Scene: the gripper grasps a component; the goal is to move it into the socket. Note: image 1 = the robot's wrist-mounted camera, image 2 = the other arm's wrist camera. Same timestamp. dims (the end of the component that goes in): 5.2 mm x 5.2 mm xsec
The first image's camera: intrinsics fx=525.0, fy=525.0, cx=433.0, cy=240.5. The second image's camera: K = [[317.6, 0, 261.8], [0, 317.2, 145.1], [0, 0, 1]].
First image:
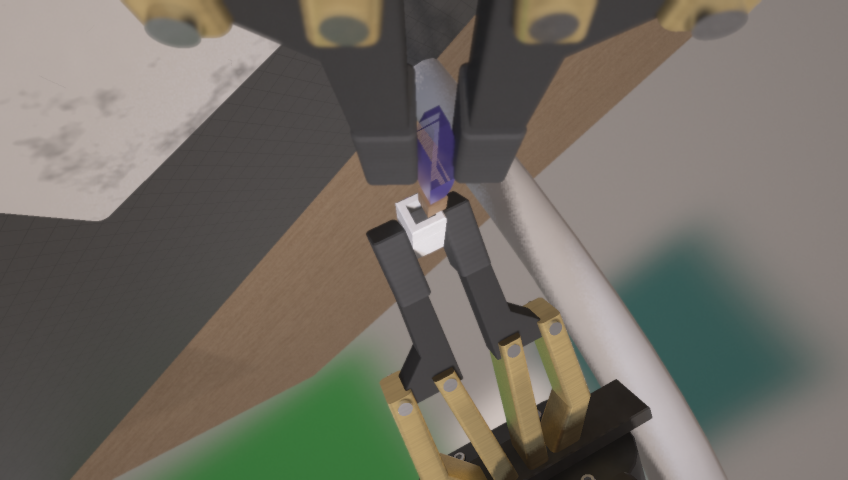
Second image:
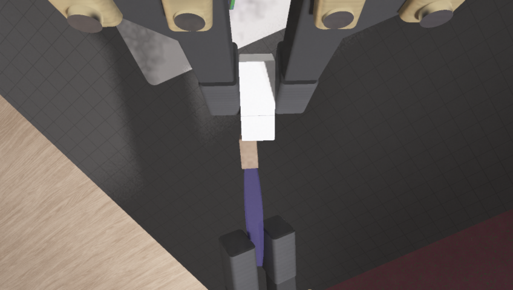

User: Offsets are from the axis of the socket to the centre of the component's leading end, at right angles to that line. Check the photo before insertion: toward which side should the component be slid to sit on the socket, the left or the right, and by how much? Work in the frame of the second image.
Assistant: The right, 3 mm
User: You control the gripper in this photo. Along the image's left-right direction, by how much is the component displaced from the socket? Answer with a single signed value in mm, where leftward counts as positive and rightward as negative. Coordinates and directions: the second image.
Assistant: +3 mm
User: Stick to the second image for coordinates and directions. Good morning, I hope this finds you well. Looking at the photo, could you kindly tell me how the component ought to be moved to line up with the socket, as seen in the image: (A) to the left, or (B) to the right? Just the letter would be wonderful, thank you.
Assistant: B
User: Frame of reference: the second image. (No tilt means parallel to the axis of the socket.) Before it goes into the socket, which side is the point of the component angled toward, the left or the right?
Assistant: It's angled toward the left.
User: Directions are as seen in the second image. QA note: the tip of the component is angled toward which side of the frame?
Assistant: Left
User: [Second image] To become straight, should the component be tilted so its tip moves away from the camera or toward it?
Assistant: It should be tilted so its tip moves toward the camera.
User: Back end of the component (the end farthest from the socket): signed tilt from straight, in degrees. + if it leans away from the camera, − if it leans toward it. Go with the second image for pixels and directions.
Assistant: -5°
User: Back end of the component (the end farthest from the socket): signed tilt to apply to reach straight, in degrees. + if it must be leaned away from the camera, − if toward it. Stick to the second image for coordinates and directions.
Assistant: 5°
